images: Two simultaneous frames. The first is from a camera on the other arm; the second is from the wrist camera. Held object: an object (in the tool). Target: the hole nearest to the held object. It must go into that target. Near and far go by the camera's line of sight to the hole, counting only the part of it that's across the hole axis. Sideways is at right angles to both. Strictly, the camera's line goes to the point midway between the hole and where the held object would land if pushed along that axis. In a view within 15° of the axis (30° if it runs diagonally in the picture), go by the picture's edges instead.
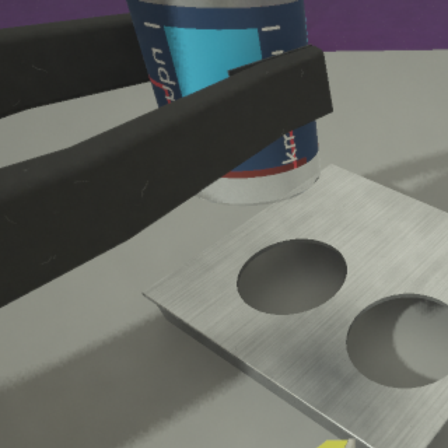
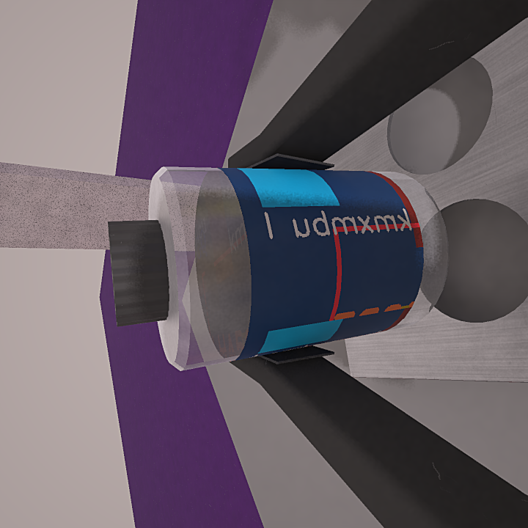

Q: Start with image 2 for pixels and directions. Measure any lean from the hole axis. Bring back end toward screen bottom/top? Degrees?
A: Toward screen top, 5°

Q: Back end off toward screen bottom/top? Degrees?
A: Toward screen bottom, 5°

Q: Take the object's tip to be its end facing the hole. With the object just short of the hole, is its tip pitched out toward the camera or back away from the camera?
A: Out toward the camera

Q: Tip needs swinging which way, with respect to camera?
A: Away from the camera.

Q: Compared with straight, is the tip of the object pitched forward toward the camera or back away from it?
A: The tip is pitched forward toward the camera.

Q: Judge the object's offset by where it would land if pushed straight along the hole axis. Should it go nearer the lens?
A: No

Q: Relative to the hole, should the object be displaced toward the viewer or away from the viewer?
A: Away from the viewer

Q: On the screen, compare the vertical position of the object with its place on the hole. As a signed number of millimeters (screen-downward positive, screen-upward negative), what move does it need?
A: +3 mm
